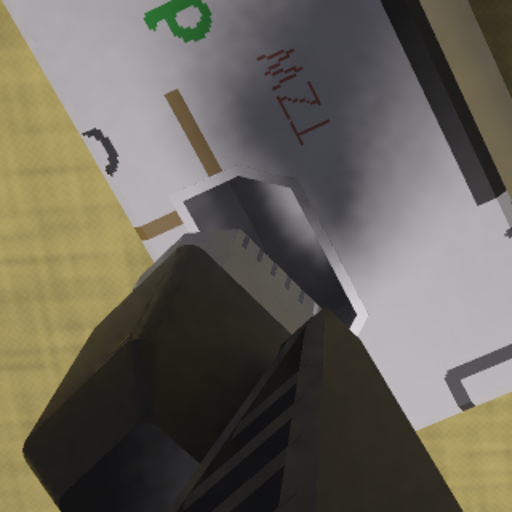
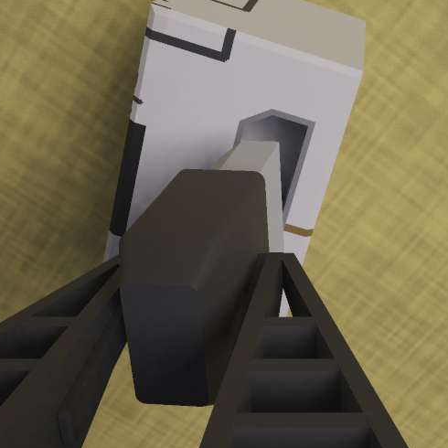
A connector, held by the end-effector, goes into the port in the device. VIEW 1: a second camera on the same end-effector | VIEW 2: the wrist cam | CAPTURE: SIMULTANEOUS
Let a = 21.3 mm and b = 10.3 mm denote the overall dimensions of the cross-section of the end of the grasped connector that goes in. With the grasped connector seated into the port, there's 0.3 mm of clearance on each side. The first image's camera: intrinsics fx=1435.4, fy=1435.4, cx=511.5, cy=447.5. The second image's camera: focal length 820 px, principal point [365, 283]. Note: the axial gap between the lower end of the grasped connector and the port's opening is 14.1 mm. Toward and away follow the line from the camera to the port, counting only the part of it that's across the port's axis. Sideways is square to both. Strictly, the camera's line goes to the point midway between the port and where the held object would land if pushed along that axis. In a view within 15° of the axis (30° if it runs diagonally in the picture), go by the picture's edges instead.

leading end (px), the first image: [258, 317]
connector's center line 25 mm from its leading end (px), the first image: [230, 414]
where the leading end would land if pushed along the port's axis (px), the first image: [281, 271]
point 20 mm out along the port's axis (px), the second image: [249, 215]
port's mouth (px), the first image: [279, 272]
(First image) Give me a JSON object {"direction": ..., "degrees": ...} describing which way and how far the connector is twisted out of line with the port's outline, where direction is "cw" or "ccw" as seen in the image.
{"direction": "ccw", "degrees": 18}
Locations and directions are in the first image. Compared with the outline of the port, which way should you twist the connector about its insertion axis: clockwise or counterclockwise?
Twist it clockwise.
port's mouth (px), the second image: [263, 172]
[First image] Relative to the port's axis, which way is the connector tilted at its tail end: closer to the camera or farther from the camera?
closer
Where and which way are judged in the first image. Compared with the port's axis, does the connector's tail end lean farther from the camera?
no
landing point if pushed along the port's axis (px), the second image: [262, 171]
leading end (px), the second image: [252, 201]
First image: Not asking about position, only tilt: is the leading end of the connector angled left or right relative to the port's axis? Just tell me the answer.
left
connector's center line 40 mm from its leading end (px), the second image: [184, 314]
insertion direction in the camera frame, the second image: [0.01, -0.48, 0.88]
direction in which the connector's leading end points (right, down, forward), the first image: [-0.07, -0.40, 0.91]
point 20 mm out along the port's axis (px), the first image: [245, 340]
